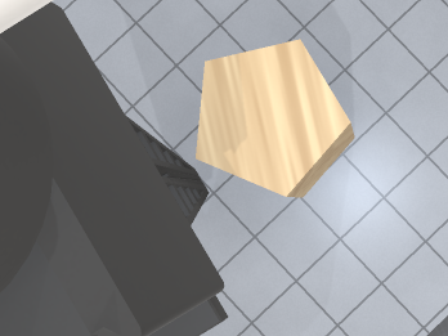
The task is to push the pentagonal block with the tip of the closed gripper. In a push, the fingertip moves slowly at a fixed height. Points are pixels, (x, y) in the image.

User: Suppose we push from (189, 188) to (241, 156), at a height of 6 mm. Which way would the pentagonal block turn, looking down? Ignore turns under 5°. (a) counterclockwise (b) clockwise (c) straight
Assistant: c
